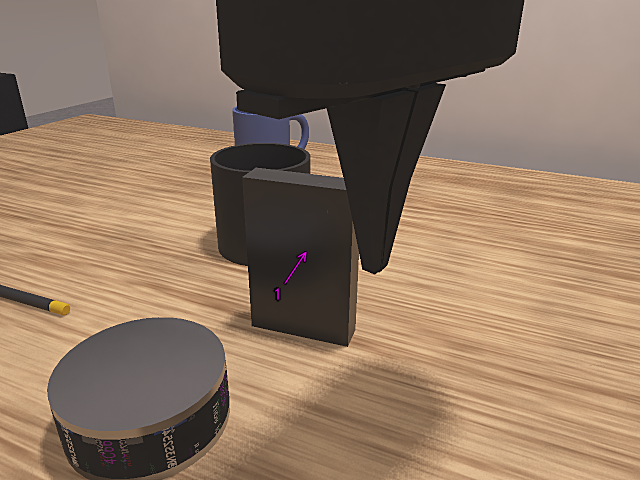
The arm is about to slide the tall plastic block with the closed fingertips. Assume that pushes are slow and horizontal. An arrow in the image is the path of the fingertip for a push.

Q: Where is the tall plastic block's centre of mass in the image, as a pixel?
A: [302, 258]

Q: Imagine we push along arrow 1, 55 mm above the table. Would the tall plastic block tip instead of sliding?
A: Yes.
